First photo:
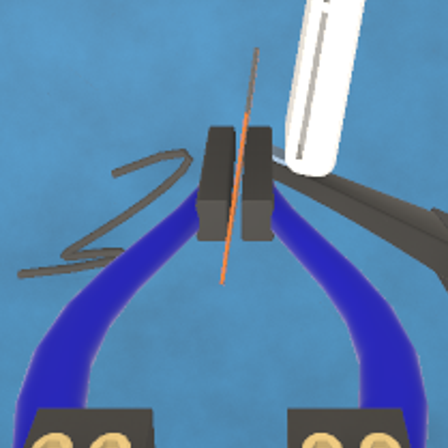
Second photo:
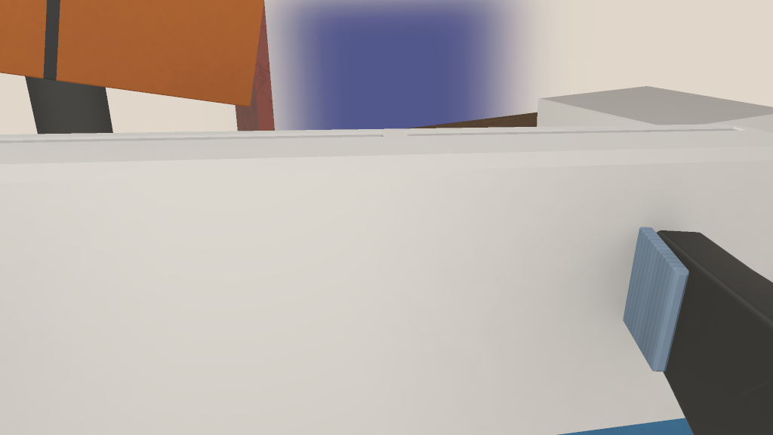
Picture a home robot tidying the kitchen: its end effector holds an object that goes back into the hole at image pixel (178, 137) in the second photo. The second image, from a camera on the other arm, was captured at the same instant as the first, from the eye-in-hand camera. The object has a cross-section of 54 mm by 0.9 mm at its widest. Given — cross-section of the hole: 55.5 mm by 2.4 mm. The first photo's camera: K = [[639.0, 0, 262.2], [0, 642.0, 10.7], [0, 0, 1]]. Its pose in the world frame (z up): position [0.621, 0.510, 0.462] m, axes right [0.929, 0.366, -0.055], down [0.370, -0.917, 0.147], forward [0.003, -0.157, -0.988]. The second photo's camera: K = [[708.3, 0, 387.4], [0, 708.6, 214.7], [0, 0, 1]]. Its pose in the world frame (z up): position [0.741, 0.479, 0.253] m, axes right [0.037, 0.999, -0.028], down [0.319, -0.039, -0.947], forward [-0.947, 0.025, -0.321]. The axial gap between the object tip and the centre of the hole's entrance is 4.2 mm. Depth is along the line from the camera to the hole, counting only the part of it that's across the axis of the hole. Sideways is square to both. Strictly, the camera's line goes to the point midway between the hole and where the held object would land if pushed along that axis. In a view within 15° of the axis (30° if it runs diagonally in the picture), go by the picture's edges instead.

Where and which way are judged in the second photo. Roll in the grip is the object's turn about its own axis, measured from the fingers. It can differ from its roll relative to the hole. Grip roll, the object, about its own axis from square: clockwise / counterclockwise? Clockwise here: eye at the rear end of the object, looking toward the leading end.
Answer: clockwise

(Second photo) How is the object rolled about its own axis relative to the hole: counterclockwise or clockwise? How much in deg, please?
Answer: 1 degree counterclockwise

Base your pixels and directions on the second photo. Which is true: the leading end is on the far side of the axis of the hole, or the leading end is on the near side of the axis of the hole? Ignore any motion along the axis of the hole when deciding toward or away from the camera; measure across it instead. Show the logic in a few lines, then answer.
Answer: Leading end at (69, 82), hole at (178, 137)
Gap along the axis ≈ 4.2 mm
Pushed straight in, it lands at (72, 109)
Its miss has a component of 31.3 px to the far side
Scale that way ≈ 1.38 px/mm
Offset = 31.3 / 1.38 = 22.7 mm
=> far side
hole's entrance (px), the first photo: (311, 86)
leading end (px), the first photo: (247, 122)
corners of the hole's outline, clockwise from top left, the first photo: (321, 11), (328, 12), (302, 160), (295, 159)
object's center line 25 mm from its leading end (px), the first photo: (246, 131)
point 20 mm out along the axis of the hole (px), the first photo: (314, 99)
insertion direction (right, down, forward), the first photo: [0.03, -0.09, 1.00]
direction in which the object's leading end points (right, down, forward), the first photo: [0.00, 0.06, 1.00]
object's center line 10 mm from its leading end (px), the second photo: (73, 14)
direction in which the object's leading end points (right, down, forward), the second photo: [-0.18, 0.94, 0.28]
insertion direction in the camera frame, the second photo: [-0.04, 0.95, 0.32]
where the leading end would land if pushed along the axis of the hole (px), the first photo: (248, 119)
